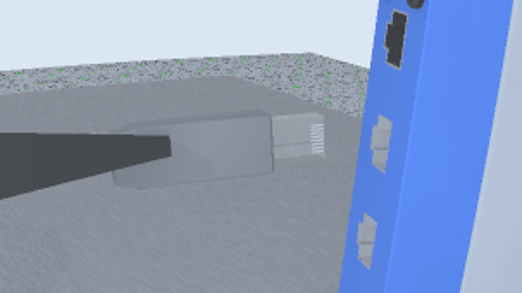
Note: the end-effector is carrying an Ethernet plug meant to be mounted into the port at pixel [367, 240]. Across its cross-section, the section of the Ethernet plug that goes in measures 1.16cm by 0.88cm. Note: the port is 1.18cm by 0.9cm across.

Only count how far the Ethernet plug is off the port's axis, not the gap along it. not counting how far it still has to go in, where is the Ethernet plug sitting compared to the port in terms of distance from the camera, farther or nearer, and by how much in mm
farther, 18.0 mm

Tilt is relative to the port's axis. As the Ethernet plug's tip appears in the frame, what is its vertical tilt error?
Tip tilted up

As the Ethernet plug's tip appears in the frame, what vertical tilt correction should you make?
Tip tilted down

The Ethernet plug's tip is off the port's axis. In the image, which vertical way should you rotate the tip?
Down

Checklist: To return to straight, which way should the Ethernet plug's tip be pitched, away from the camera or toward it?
The tip should be pitched 3.2° away from the camera.

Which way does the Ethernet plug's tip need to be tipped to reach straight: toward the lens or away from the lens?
Away from the lens, by 3.2°.

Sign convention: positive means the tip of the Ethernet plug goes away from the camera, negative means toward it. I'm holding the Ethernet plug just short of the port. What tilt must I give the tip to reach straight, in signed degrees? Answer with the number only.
3.2

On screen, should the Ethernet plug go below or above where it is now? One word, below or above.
below

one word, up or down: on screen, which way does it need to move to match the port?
down

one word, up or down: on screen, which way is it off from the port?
up
